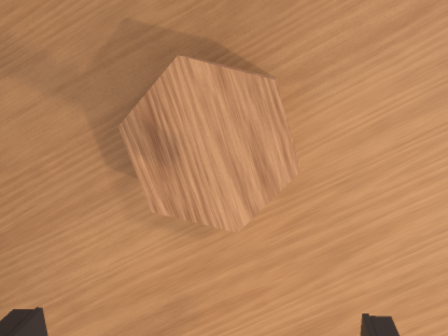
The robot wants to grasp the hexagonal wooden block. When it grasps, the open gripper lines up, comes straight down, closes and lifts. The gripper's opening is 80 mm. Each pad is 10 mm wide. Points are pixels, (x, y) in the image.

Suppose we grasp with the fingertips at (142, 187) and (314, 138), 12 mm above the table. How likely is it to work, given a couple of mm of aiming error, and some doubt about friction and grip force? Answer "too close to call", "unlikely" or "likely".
likely
